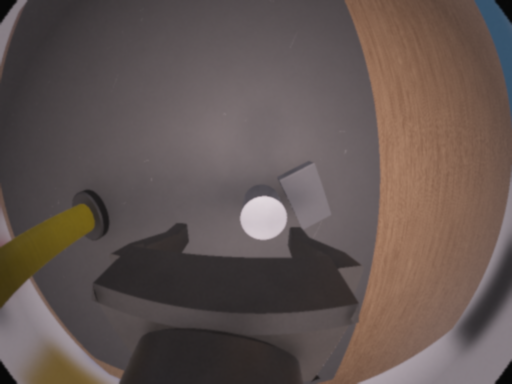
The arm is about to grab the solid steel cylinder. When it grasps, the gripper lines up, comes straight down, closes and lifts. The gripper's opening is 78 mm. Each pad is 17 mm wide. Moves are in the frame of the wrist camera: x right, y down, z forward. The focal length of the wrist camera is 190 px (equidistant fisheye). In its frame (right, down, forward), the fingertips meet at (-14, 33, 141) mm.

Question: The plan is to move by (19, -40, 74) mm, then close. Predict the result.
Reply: It slips out as the fingers close.

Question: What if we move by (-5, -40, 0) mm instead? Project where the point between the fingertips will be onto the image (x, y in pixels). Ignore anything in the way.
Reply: (230, 183)

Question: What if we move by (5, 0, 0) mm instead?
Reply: (244, 236)

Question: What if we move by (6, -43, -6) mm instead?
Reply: (245, 178)

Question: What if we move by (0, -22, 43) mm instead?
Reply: (241, 204)

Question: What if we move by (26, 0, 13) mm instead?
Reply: (270, 232)

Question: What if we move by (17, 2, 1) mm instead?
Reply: (259, 238)

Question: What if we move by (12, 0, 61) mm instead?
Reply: (254, 223)

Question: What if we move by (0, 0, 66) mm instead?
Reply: (243, 222)
